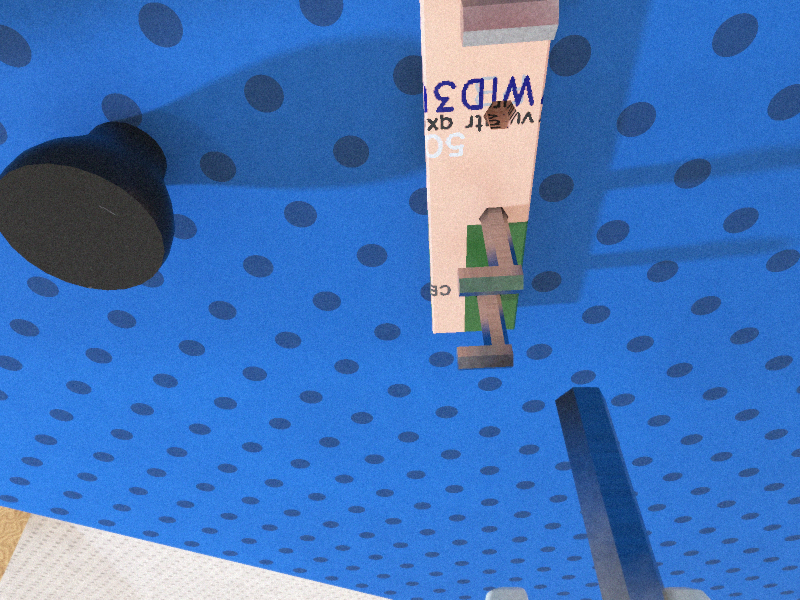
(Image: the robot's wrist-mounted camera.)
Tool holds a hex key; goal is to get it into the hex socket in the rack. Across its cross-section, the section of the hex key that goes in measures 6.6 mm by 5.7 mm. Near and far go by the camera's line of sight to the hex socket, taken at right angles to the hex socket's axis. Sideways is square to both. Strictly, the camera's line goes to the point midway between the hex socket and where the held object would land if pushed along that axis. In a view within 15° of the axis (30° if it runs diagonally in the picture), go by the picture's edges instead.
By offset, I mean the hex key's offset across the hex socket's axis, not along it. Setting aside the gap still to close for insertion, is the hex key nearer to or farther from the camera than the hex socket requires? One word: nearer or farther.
farther

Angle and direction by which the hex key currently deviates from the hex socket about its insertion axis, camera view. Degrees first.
4° clockwise
